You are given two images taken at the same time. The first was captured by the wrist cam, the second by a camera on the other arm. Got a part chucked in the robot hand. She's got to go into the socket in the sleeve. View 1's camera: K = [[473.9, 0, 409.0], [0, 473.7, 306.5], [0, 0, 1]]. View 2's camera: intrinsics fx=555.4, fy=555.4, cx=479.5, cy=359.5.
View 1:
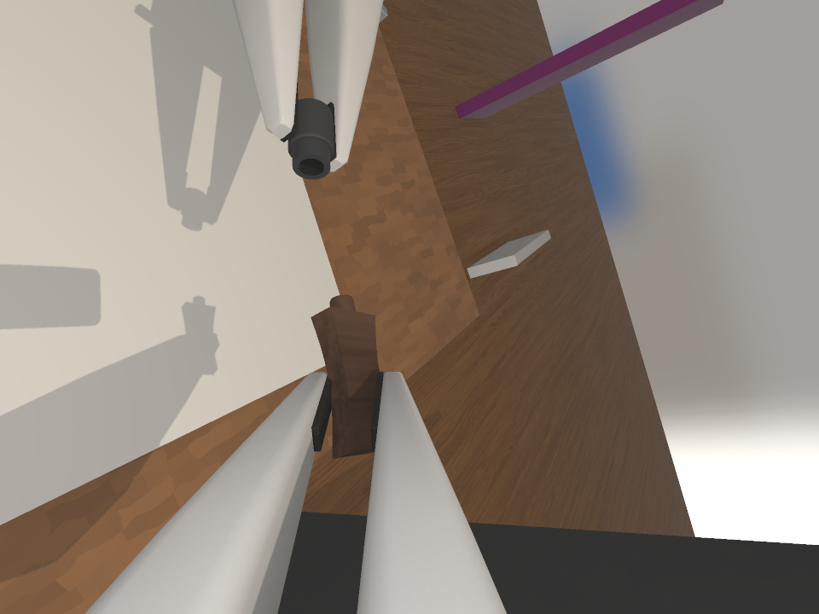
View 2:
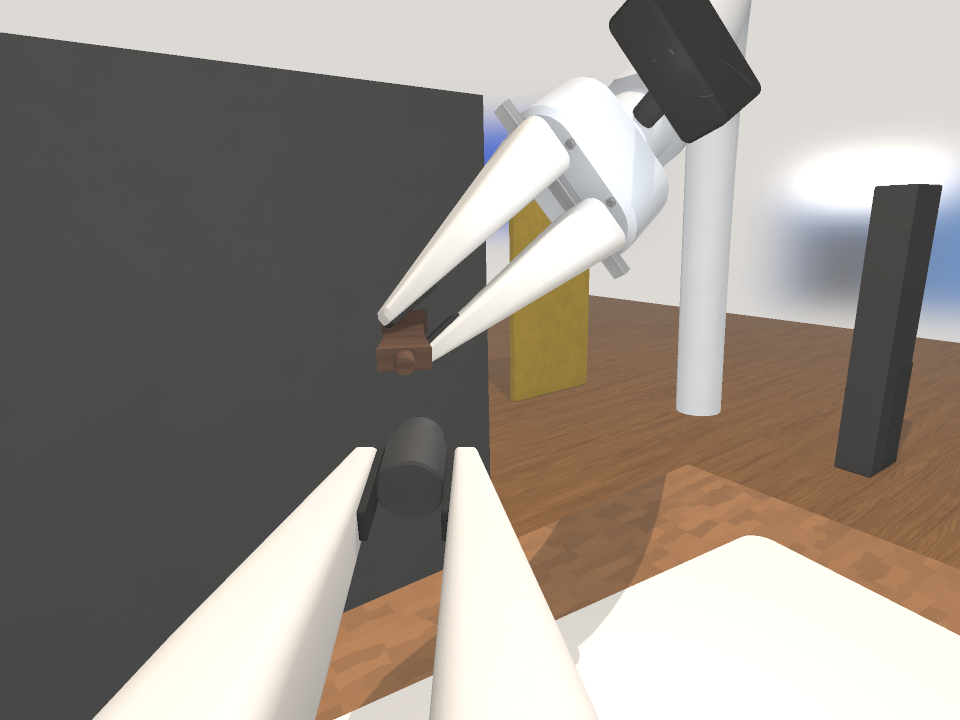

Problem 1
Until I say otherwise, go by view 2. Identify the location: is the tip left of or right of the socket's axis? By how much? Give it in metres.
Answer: Left, 0.0098 m
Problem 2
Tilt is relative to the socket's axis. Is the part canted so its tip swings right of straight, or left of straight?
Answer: Right
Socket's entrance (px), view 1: (311, 167)
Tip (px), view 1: (341, 299)
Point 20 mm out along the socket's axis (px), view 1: (312, 216)
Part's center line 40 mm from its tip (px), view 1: (364, 428)
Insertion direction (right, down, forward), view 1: [-0.10, -0.91, 0.41]
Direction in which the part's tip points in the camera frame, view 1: [-0.21, -0.92, 0.34]
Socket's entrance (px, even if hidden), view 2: (420, 438)
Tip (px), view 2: (404, 366)
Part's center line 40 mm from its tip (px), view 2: (404, 325)
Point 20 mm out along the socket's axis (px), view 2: (427, 404)
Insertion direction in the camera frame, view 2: [0.00, 0.37, -0.93]
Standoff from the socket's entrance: 0.0466 m
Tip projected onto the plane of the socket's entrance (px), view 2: (382, 434)
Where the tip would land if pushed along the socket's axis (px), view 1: (335, 179)
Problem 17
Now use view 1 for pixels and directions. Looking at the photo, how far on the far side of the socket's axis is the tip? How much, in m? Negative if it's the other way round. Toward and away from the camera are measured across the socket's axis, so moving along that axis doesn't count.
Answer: 0.0059
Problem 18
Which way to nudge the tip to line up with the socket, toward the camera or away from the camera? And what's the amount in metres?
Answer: Toward, 0.0059 m
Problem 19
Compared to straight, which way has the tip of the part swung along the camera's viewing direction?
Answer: Toward the camera
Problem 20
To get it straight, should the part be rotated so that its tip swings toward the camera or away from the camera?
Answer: Away from the camera
